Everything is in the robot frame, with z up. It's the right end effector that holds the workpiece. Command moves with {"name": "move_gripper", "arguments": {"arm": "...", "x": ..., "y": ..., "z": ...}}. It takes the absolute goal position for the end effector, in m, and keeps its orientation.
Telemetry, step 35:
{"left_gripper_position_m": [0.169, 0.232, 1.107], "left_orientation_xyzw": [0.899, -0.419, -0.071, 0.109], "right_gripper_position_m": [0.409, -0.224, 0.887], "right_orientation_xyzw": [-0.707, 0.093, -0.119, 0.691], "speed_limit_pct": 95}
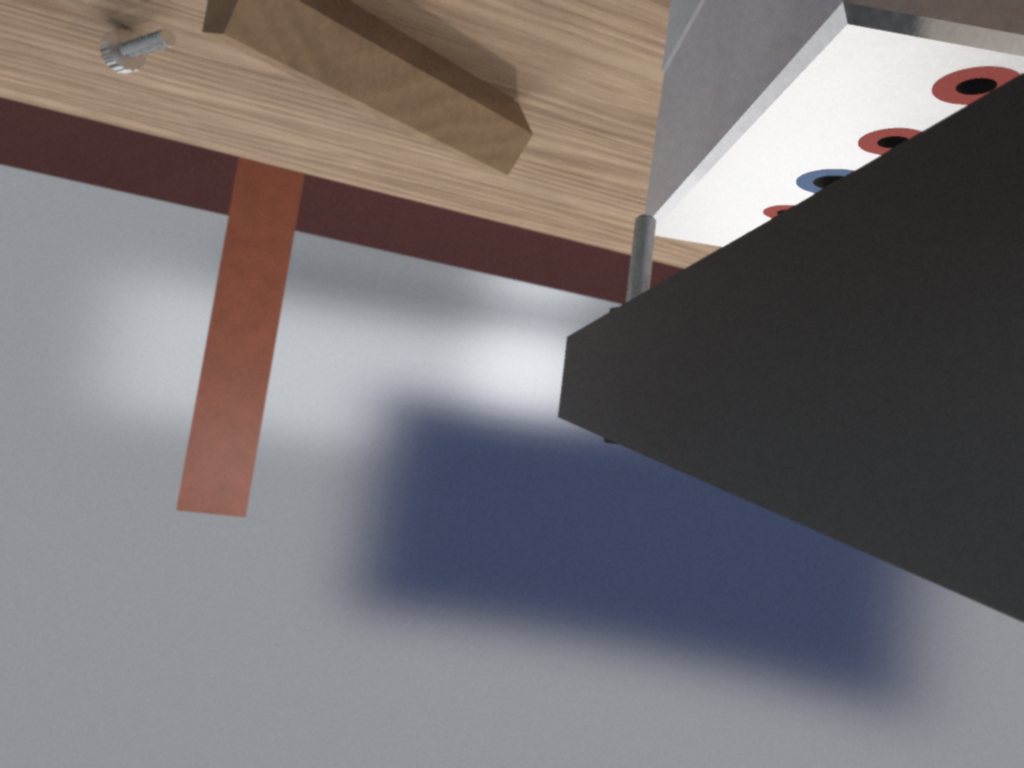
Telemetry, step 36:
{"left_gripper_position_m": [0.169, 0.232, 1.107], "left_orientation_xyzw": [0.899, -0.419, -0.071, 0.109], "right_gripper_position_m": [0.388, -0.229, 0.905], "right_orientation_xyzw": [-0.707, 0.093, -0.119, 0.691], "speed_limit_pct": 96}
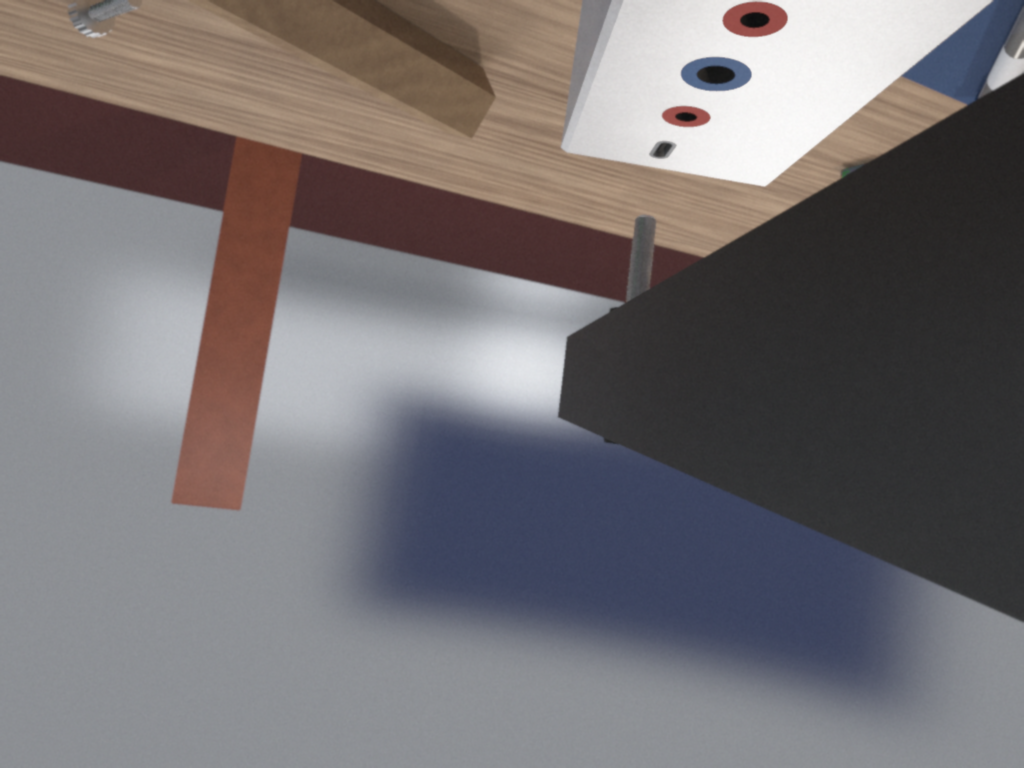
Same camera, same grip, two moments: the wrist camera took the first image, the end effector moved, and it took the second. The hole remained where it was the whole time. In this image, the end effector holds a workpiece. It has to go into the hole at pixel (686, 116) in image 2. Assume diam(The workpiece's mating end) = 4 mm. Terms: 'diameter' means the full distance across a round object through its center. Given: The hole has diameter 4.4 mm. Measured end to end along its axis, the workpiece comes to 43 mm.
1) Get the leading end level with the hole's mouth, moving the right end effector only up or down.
{"name": "move_gripper", "arguments": {"arm": "right", "x": 0.388, "y": -0.229, "z": 0.882}}
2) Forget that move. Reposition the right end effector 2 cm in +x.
{"name": "move_gripper", "arguments": {"arm": "right", "x": 0.408, "y": -0.229, "z": 0.905}}
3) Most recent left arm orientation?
[0.899, -0.419, -0.071, 0.109]
